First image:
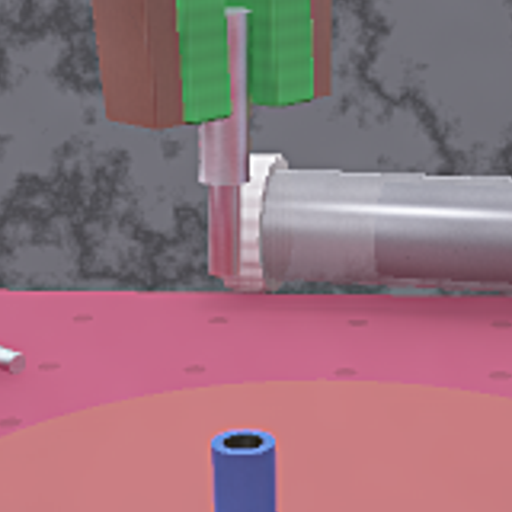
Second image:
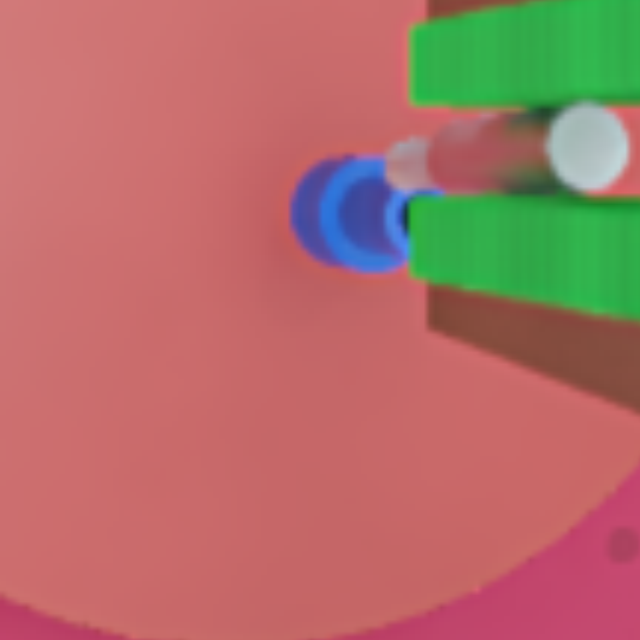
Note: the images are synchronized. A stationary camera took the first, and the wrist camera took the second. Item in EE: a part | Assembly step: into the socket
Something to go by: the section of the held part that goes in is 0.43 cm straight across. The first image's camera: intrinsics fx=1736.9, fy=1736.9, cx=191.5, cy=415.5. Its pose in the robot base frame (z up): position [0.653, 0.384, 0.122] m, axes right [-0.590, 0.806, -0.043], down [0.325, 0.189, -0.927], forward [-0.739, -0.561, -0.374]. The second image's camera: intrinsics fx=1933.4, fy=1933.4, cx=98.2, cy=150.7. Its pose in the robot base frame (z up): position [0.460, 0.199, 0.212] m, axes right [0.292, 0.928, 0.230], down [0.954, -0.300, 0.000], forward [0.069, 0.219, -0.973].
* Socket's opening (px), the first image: [243, 441]
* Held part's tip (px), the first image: [224, 272]
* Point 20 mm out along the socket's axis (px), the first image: [238, 290]
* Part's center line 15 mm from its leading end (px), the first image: [224, 156]
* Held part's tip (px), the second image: [406, 166]
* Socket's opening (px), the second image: [424, 218]
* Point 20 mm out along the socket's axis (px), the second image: [515, 226]
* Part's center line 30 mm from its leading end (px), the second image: [569, 148]
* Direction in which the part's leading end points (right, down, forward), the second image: [-0.23, 0.05, 0.97]
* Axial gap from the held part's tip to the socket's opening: 1.9 cm
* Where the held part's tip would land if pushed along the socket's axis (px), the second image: [330, 165]
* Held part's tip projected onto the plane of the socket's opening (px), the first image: [229, 410]
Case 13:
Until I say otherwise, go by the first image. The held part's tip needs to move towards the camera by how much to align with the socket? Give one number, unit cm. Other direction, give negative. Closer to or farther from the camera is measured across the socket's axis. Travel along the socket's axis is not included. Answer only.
1.1
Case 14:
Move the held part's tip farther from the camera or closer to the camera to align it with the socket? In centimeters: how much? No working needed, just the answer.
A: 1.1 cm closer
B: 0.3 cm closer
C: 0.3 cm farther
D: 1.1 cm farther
A
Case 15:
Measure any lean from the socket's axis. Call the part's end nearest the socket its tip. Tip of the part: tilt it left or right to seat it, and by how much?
Right by 2°
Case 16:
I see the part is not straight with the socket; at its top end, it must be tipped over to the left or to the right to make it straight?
It must be tipped to the left.
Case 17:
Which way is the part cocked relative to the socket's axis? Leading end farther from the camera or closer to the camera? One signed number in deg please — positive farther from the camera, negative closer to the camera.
-2
